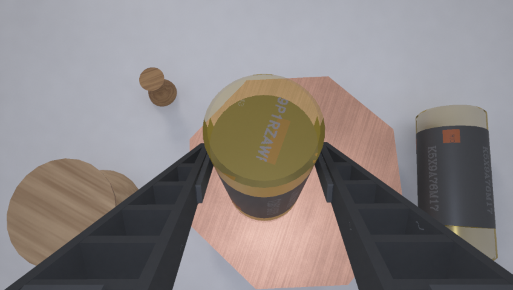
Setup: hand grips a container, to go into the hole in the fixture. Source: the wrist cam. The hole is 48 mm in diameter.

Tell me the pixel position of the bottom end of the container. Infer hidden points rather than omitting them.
(264, 185)

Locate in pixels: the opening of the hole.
(263, 187)

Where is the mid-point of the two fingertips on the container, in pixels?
(263, 149)

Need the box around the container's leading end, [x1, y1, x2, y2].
[231, 154, 296, 217]

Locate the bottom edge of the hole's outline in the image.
(263, 222)

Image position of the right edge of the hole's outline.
(298, 187)

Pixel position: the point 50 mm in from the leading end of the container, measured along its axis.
(263, 163)

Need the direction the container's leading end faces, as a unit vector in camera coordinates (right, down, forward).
[0.02, 0.33, 0.94]

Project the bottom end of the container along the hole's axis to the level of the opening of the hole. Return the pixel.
(263, 187)

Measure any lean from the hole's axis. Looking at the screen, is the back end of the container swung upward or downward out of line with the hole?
upward

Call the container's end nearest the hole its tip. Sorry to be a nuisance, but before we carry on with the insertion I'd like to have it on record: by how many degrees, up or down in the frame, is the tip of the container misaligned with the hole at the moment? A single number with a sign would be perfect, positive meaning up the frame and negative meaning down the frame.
-7.2°
